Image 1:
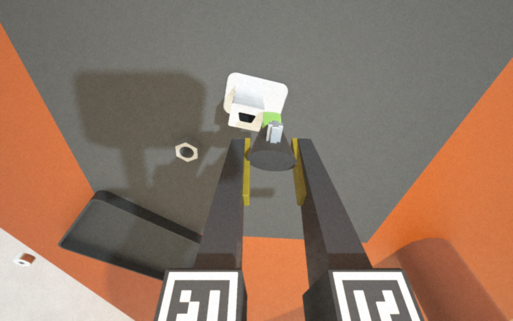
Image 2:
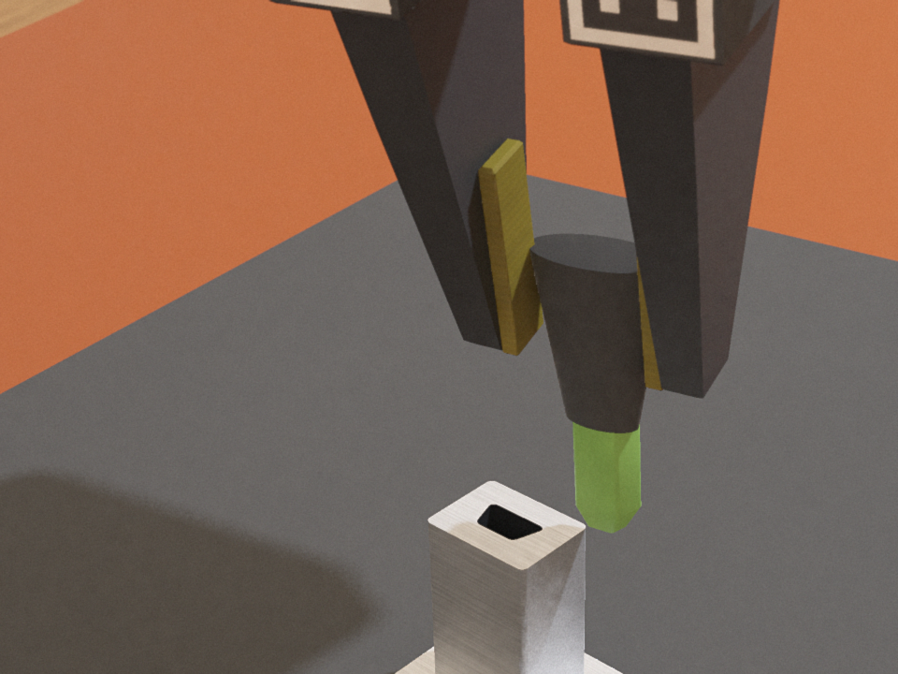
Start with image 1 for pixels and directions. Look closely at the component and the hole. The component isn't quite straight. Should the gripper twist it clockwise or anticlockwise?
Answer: clockwise
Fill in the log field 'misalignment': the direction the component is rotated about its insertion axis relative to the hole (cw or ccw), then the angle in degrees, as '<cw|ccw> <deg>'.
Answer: ccw 8.1
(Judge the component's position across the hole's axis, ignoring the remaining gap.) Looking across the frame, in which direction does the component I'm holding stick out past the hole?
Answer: To the right.
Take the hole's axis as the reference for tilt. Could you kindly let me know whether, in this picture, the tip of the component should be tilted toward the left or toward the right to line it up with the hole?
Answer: The tip should be tilted toward the left.
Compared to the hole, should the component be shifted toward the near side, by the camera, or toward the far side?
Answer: Toward the far side, 3.1 mm.
